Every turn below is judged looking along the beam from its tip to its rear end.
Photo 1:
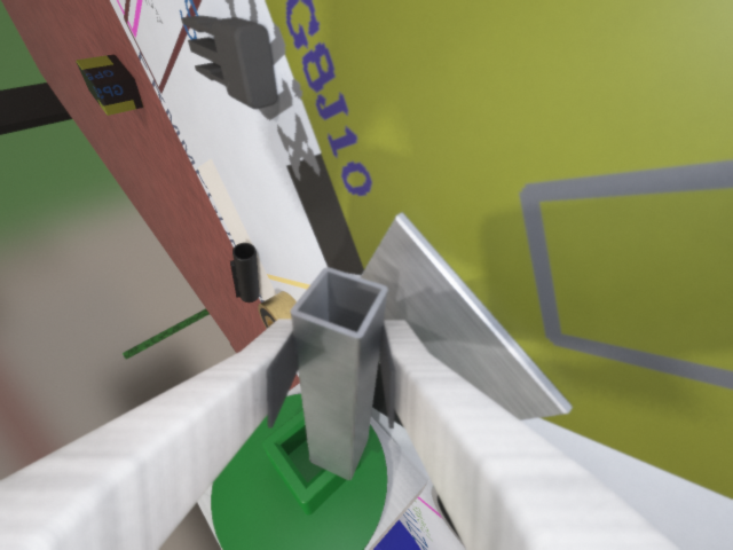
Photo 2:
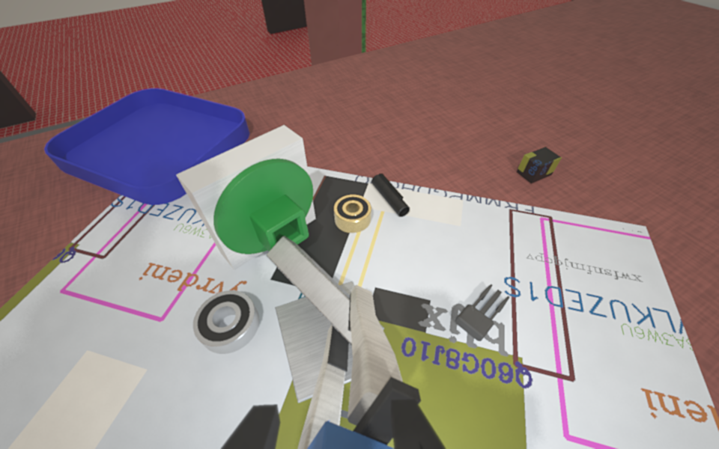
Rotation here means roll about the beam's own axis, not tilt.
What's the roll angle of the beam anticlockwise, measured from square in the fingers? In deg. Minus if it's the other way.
23

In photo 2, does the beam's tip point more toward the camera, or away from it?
Away

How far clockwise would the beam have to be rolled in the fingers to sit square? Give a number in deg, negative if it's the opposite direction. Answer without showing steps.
23

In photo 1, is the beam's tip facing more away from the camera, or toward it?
Away
